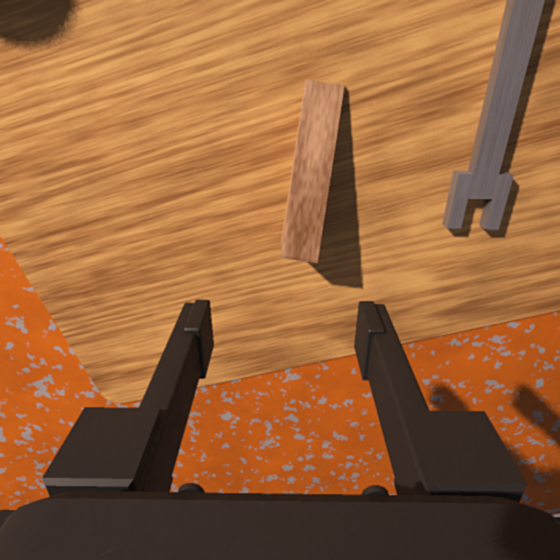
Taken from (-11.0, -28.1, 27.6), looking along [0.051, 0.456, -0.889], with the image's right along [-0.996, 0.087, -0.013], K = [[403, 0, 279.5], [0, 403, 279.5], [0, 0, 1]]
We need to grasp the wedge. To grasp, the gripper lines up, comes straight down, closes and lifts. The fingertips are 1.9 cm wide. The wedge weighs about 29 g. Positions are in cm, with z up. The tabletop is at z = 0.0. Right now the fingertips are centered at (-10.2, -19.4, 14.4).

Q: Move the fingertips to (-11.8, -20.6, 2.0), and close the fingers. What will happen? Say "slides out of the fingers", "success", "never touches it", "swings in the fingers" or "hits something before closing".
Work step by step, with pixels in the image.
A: Open fingertips: (263, 200) and (349, 200)
Their height above the table: 2.0 cm
Way in: clear.
The fingers overlap it by 0.8 cm from their tips.
Width at the pads: 2.6 cm
Once gripped, the pads press on it head-on.
Weight: about 29 g
Center of mass: (307, 194), 0.2 cm horizontally from the middle of where it's gripped
The pads can hold that.
Answer: success
